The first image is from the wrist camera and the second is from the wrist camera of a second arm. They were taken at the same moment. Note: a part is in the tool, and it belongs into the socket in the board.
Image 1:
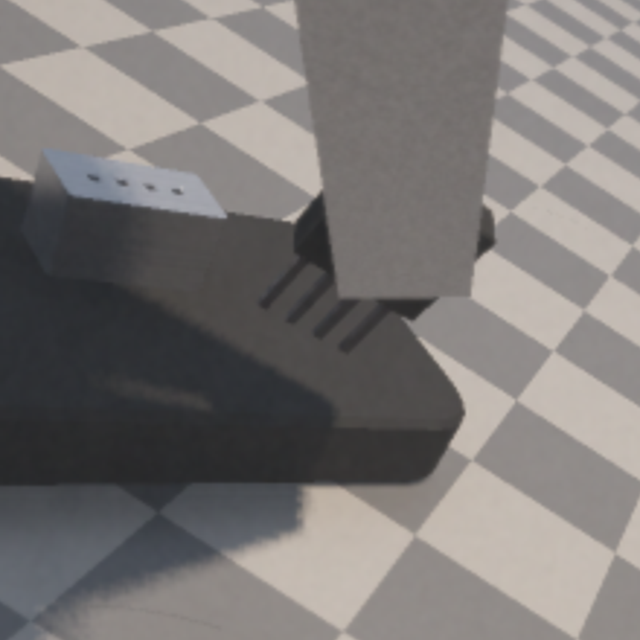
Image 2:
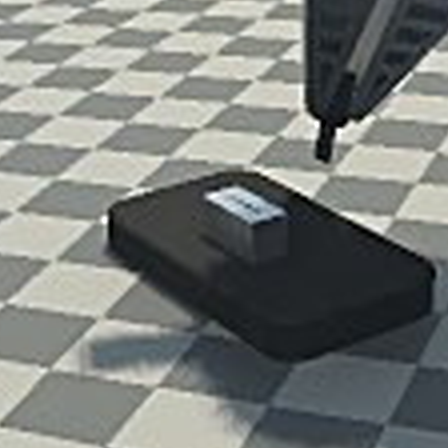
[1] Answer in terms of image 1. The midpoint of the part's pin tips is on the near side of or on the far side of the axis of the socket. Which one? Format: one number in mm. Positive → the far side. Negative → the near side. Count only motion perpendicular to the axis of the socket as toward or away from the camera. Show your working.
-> Image 1: tip at [303, 327], socket at [137, 184]
Image 2: tip at [321, 161], socket at [244, 204]
Let g be the gap along the axis, d the offset away from image 1's camera, and s the offset to the right in image 1
s ≈ 22.1 mm
In image 1 it looks -6.9 mm out along the axis: 0.91 g + 0.41 d - 0.03 s = -6.9
In image 2 it looks 18.9 mm across the axis (right is positive): -1.0 d + 0.03 s = 18.9
Solving: g = 1.4 mm, d = -18.2 mm
So: -18.2
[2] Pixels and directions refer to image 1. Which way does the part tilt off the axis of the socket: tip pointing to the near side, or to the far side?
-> Far side
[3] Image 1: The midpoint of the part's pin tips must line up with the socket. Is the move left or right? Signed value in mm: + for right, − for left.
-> -22.1
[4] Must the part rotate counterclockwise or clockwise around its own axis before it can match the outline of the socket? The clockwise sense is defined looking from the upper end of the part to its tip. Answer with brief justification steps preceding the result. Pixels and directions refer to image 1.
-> Across its tip, its midline runs from [257, 301] to [347, 350]
Matched to the socket, that would run from [260, 319] to [344, 334]
So it's rolled about 23° clockwise
So: Counterclockwise
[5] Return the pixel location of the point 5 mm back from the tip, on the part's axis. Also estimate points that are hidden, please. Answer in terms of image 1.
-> [330, 298]
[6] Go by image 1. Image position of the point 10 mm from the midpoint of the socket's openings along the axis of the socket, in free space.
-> [163, 101]
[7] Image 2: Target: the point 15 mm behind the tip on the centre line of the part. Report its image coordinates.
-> [333, 99]
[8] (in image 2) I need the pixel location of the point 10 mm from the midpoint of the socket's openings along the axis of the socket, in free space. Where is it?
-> [242, 162]
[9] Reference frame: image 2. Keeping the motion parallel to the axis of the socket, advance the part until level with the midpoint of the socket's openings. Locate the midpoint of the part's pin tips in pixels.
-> [321, 166]
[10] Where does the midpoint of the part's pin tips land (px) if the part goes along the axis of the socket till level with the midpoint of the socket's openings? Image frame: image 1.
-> [298, 338]
